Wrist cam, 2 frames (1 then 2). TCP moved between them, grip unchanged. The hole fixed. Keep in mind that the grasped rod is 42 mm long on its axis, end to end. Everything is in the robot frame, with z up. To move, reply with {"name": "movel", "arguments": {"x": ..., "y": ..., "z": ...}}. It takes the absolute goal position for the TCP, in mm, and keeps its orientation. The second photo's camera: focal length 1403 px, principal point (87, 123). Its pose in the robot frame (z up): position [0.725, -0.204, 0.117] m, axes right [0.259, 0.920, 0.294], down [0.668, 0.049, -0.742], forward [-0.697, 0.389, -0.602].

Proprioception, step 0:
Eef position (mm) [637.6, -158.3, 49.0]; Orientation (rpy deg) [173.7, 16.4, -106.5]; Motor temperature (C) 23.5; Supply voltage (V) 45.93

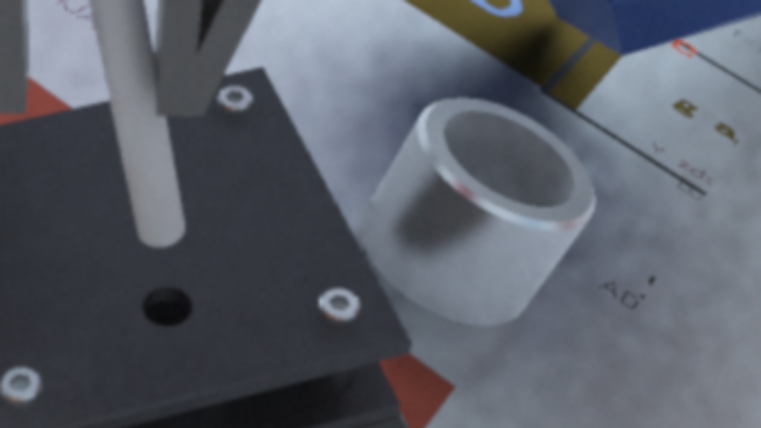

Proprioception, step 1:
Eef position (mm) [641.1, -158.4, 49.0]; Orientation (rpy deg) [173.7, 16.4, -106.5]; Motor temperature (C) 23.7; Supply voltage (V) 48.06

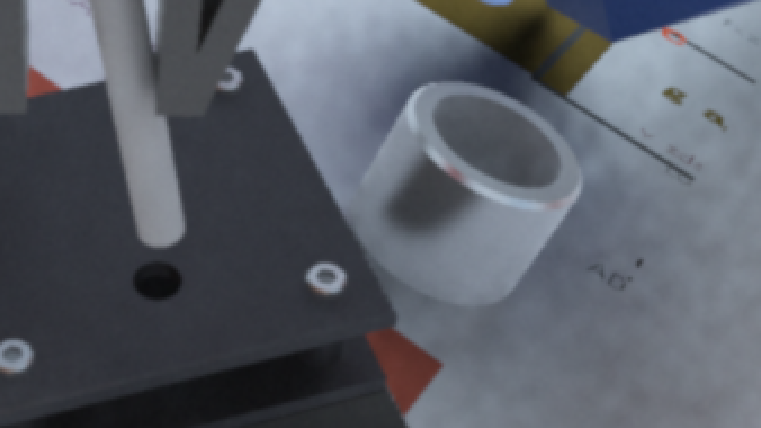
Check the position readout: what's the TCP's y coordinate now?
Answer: -158.4 mm
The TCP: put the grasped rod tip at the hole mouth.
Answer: {"name": "movel", "arguments": {"x": 635.4, "y": -152.4, "z": 36.2}}
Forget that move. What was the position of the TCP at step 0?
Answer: [637.6, -158.3, 49.0]
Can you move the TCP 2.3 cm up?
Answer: {"name": "movel", "arguments": {"x": 641.1, "y": -158.4, "z": 72.0}}
